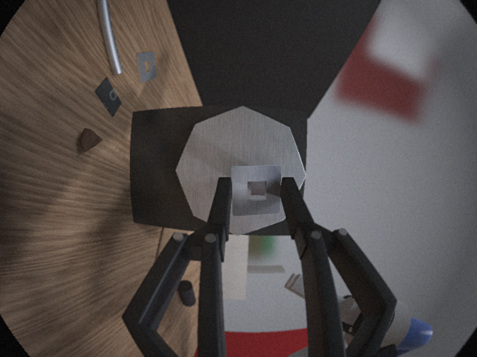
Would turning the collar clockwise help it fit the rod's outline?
Yes.
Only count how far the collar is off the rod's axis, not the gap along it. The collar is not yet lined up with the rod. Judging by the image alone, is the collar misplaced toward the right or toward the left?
Toward the left
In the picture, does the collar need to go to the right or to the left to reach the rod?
It needs to go to the right.
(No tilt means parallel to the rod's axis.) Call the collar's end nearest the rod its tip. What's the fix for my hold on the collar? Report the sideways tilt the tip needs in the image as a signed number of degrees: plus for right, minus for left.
10°
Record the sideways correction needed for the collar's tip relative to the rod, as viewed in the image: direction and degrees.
Right, 10°
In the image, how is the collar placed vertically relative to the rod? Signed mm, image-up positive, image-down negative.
-1.8 mm
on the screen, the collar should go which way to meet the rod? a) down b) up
b
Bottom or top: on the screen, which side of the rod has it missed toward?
bottom
